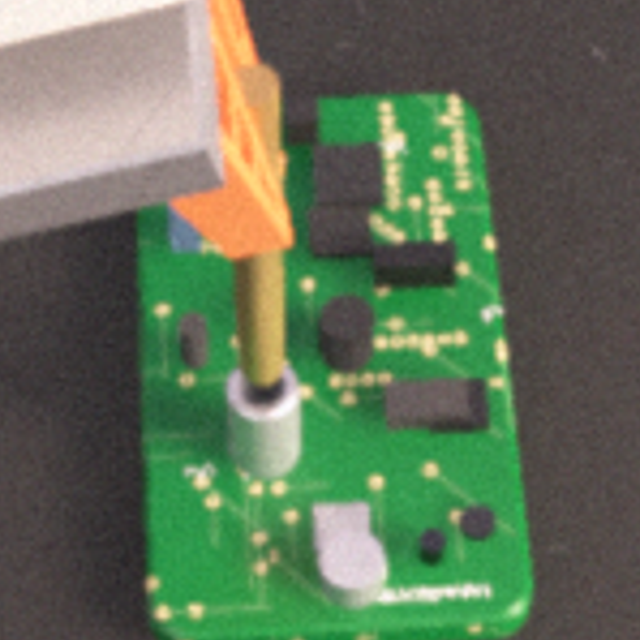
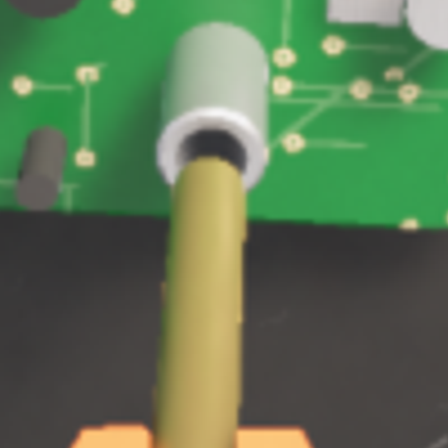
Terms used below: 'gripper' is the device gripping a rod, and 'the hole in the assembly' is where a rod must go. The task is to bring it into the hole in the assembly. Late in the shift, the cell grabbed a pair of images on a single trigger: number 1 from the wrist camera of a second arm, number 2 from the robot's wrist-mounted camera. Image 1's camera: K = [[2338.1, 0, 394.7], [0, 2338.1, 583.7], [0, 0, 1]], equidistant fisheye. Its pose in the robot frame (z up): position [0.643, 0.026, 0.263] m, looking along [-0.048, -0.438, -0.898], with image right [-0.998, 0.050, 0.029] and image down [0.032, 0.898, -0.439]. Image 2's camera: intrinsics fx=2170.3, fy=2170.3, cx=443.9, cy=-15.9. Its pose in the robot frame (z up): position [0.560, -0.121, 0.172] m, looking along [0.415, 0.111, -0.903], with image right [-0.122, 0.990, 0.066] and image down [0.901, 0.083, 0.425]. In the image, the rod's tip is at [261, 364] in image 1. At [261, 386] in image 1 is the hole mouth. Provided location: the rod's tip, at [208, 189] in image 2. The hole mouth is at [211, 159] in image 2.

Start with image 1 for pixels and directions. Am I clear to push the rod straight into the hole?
Yes. It's lined up and straight, so slide it straight in.
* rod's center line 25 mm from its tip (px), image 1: [256, 246]
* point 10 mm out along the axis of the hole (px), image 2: [207, 226]
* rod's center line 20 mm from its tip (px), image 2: [200, 339]
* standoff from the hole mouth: 4.8 mm
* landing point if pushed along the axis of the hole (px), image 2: [210, 158]
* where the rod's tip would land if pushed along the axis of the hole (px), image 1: [262, 385]
